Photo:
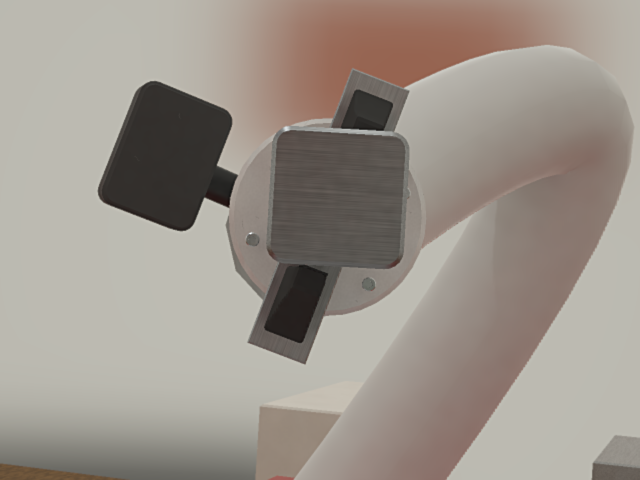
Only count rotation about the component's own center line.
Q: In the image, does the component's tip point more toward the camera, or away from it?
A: Toward
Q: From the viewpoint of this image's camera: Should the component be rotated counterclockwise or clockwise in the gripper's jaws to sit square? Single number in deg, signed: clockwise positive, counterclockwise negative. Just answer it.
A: 18
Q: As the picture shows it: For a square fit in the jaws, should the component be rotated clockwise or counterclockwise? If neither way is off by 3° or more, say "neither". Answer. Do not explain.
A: Clockwise
